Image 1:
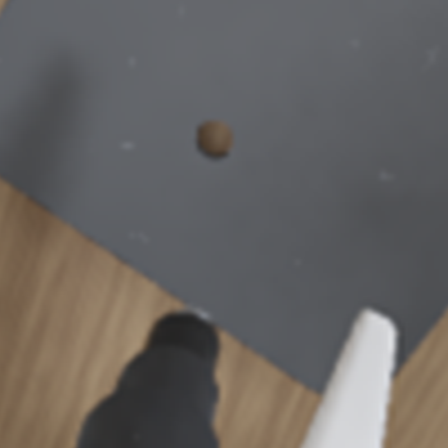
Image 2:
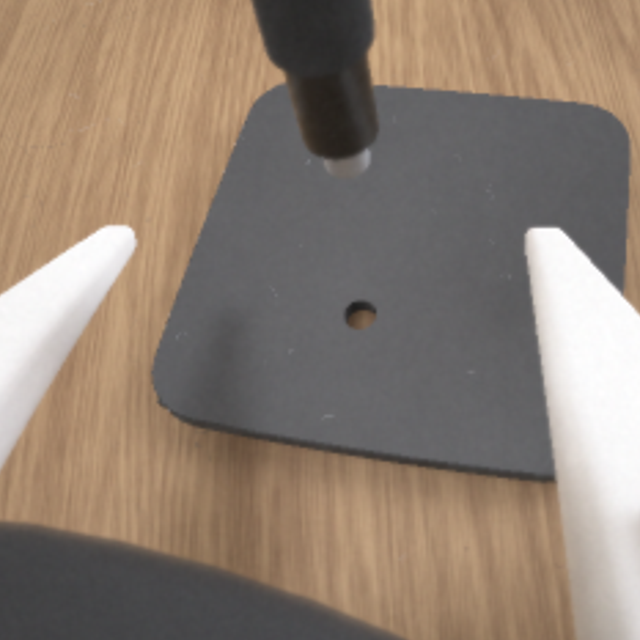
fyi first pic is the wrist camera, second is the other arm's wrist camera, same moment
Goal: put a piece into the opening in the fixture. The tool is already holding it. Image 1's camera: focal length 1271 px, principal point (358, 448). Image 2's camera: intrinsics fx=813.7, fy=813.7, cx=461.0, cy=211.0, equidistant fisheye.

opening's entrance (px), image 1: (214, 139)
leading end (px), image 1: (189, 327)
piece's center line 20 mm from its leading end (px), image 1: (170, 385)
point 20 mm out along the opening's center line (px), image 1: (202, 160)
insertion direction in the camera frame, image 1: [-0.01, -0.39, 0.92]
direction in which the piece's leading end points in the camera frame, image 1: [-0.01, -0.43, 0.90]
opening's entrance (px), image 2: (359, 314)
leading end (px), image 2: (347, 161)
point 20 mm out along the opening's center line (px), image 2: (343, 262)
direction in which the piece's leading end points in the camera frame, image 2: [0.02, 0.55, 0.83]
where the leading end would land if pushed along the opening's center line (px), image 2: (399, 367)
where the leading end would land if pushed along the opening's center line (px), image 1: (229, 220)
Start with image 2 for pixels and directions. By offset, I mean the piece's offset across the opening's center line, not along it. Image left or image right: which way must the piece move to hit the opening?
Image left
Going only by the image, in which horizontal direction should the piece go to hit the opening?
Leftward
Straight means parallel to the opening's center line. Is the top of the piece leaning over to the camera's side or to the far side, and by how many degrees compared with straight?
To the camera's side, 2 degrees.
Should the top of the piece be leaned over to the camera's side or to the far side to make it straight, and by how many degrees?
To the far side, 2 degrees.
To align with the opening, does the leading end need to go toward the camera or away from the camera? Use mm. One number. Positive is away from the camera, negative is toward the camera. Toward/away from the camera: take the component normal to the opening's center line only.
14
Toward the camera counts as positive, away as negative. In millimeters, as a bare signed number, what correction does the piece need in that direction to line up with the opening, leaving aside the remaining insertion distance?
-14
